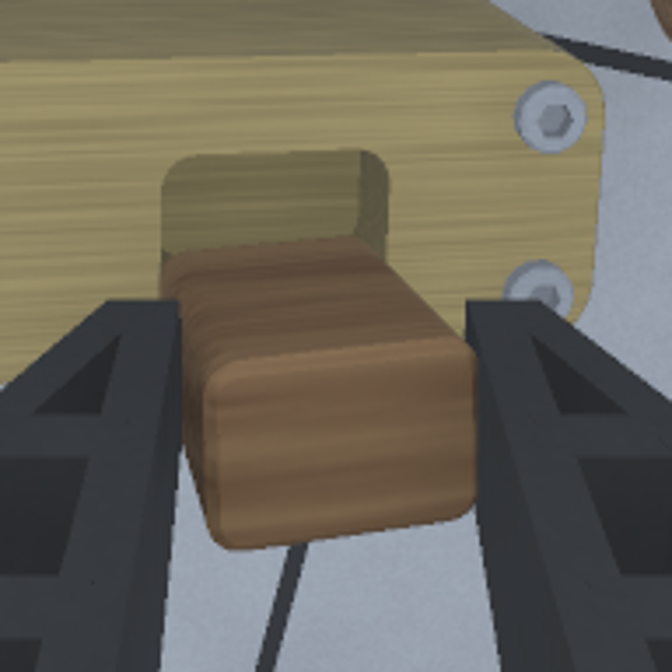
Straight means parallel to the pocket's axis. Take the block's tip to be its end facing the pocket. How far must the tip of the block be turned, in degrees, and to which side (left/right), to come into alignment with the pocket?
5 degrees, right
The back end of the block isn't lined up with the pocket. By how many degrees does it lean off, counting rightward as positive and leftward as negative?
+5°
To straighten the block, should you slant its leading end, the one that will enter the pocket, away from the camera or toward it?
toward
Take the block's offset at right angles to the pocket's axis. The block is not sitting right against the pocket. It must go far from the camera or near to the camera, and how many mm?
Near to the camera, by 4 mm.
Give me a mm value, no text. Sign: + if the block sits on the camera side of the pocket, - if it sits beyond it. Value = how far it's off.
-4
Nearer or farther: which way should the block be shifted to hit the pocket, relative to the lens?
Nearer
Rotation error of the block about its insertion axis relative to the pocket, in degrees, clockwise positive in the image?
-2
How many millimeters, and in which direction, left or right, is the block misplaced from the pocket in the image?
3 mm, left
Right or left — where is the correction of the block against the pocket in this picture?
Right
